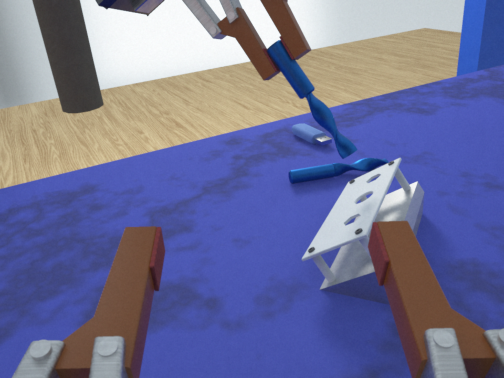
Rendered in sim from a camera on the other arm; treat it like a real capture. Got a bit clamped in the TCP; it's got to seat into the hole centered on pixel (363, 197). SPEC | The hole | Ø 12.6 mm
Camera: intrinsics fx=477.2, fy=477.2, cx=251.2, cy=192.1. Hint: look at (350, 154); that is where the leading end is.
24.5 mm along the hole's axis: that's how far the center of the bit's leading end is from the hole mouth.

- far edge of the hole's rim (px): (362, 194)
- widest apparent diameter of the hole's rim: 21 px
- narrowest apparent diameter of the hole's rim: 6 px
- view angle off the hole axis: 73°
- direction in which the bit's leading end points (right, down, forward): [0.59, 0.80, 0.11]
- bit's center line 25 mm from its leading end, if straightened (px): (328, 121)
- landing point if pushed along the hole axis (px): (370, 186)

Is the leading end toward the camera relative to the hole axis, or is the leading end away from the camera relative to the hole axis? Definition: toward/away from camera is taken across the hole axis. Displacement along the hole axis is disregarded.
away

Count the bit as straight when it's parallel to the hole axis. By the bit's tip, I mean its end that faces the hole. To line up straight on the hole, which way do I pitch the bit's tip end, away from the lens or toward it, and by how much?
Away from the lens, 2°

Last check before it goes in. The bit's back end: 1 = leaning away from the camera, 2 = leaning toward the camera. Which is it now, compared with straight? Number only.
1
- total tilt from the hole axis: 3°
